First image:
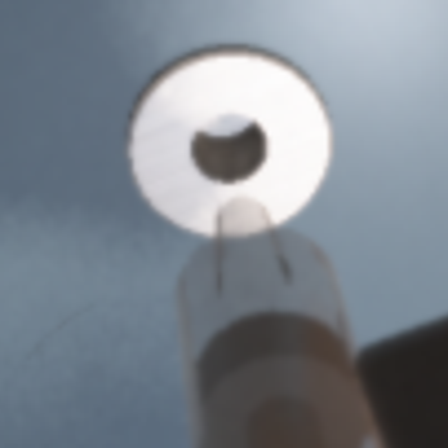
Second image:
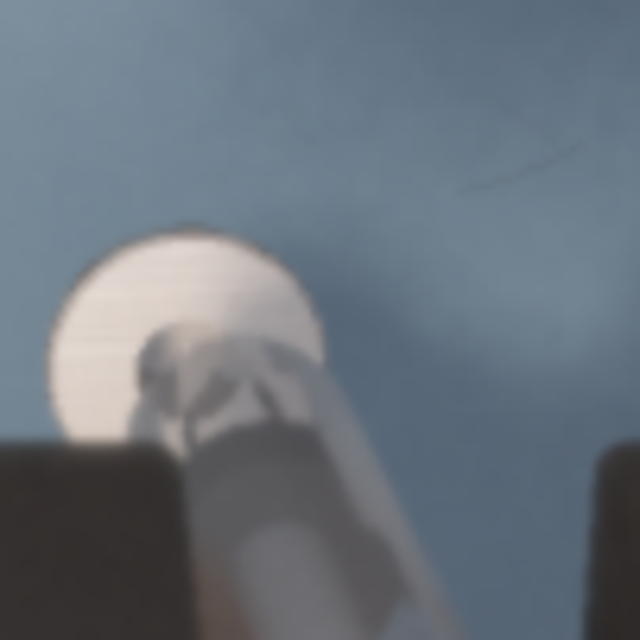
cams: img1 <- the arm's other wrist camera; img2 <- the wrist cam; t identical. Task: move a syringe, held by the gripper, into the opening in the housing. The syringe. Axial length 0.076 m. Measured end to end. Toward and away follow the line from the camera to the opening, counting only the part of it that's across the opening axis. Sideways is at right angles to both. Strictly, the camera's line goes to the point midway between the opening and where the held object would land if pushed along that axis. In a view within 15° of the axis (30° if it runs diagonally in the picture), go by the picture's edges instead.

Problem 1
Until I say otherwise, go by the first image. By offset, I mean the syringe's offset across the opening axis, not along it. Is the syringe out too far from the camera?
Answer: Yes
